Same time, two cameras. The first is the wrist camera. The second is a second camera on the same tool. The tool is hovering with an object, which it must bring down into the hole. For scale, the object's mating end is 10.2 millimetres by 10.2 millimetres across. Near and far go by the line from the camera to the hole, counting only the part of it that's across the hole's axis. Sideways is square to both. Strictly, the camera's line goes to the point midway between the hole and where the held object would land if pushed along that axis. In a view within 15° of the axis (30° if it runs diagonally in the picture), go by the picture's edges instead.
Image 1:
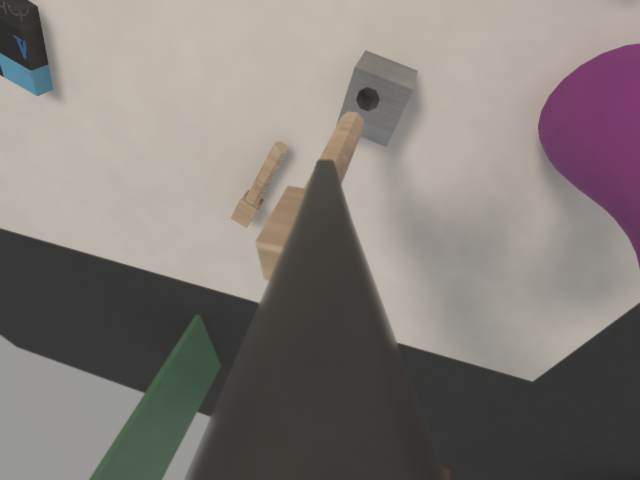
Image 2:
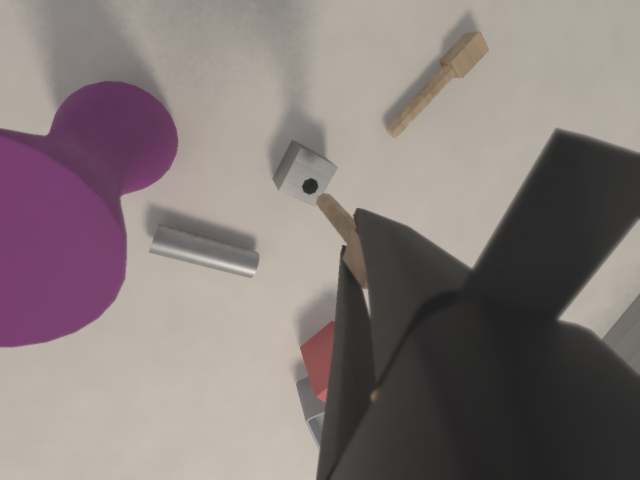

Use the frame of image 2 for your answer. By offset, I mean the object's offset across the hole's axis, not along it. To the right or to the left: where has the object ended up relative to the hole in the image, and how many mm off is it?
To the right, 1.7 mm
